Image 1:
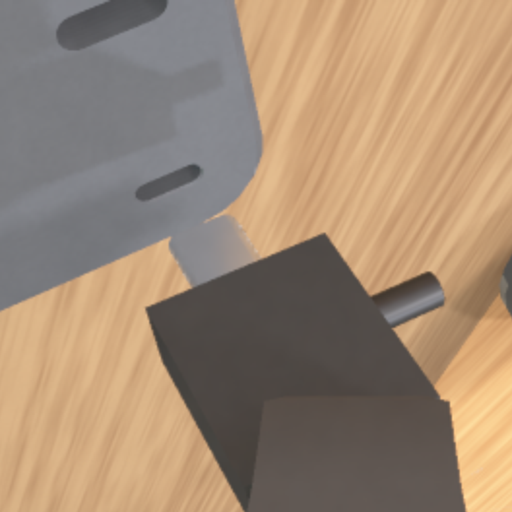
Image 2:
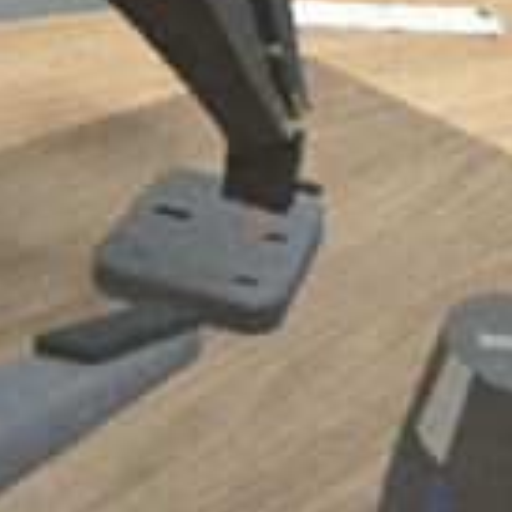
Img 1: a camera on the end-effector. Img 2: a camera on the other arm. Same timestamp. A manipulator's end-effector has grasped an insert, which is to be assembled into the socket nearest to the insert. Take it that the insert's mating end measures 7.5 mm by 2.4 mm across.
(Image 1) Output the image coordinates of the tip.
[201, 232]
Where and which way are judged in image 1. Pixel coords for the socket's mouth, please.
[169, 184]
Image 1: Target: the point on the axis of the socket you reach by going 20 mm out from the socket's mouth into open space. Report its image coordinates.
[243, 321]
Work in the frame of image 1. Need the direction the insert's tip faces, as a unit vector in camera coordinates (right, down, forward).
[-0.47, -0.74, 0.48]
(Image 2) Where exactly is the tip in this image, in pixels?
[253, 232]
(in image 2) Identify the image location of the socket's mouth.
[244, 279]
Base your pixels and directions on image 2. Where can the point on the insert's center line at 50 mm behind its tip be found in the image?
[277, 57]
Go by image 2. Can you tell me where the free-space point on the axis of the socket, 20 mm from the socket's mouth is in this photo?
[249, 218]
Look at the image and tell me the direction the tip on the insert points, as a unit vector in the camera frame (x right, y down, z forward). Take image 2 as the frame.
[-0.10, 0.89, 0.44]
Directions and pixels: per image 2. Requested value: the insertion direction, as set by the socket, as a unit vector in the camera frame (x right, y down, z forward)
[-0.04, 0.87, 0.50]
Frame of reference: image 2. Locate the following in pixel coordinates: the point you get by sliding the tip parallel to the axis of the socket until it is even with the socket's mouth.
[251, 268]
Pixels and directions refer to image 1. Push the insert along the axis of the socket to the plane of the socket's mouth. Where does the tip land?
[156, 150]
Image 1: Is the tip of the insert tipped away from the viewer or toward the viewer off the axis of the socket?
away
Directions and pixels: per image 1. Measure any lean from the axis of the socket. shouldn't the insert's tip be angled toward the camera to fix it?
yes
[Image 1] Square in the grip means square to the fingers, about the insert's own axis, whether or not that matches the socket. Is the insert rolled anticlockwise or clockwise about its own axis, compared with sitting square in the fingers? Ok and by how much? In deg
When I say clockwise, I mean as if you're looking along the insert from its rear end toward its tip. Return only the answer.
0.0°
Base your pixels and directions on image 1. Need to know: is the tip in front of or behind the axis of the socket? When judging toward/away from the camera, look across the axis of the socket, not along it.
in front
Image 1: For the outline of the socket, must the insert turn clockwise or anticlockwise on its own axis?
anticlockwise
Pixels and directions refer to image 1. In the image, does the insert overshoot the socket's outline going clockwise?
Yes.
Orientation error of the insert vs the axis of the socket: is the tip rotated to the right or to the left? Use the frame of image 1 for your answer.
left
